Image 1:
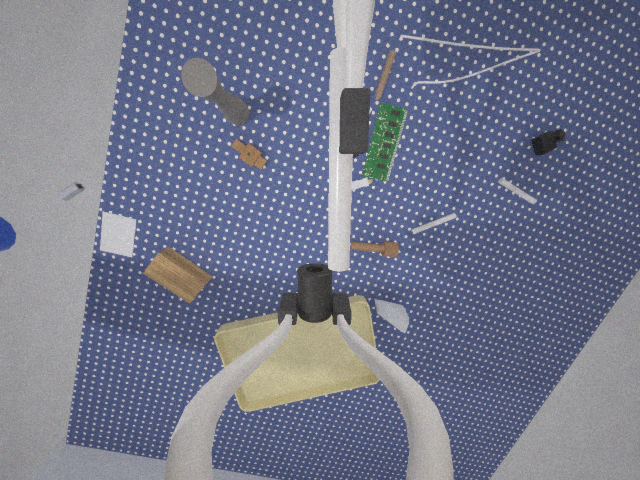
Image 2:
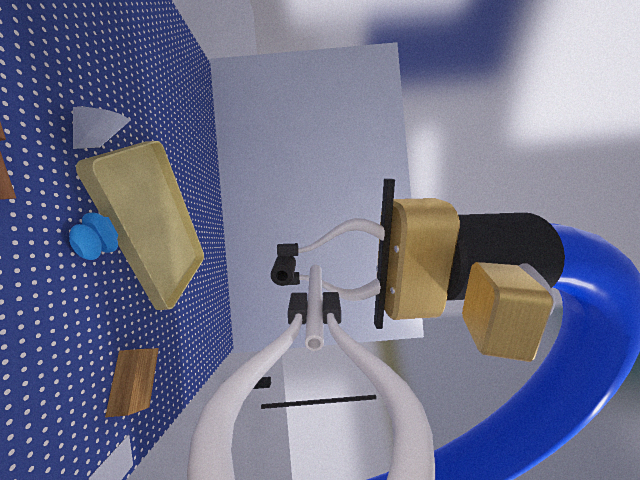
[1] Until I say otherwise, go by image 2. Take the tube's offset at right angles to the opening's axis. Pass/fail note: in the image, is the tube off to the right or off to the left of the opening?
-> Off to the right
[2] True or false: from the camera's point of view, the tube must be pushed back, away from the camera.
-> True
